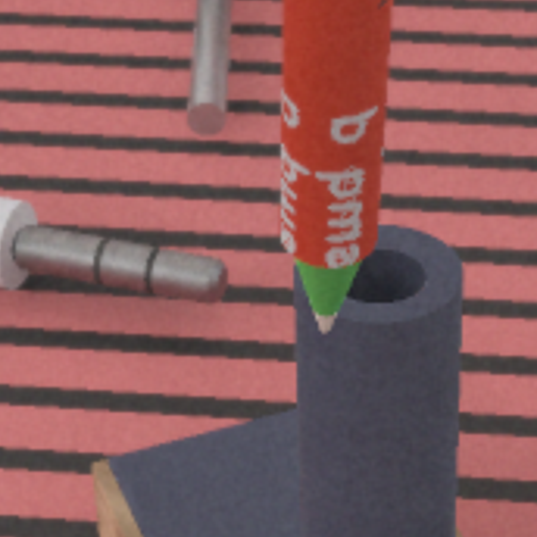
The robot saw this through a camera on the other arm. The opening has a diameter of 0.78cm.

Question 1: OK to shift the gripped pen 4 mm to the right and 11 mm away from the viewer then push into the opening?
No. Tilt the gripped pen's top 2.5° to the left and 10.2° away from the viewer, pivoting on its bottom. Then make that move, and guide it straight in.
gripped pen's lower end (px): [325, 329]
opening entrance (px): [378, 272]
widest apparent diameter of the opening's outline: 95 px
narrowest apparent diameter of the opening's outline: 55 px
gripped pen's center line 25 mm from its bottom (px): [335, 76]
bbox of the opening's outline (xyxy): [331, 245, 425, 300]
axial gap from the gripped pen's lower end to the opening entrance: 3 mm
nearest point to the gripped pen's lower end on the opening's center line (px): [378, 244]
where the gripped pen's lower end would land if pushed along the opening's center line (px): [325, 357]
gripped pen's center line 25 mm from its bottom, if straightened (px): [319, 38]
